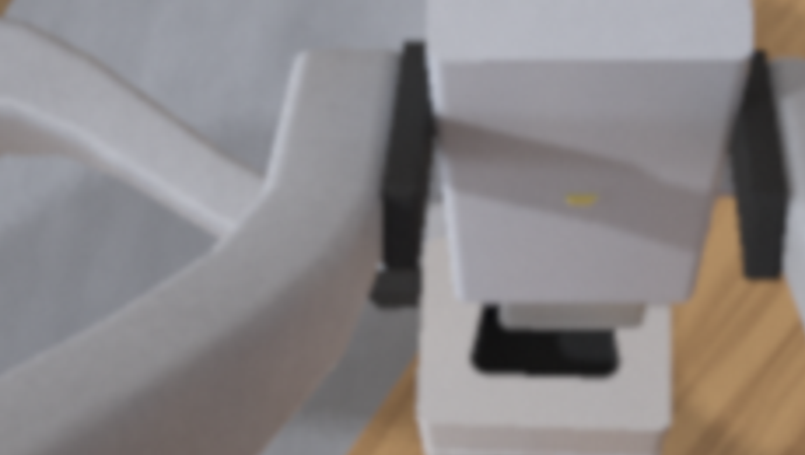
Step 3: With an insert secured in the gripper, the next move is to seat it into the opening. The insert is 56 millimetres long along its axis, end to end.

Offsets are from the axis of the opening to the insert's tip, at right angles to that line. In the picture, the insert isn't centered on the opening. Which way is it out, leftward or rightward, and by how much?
Rightward, 2 mm
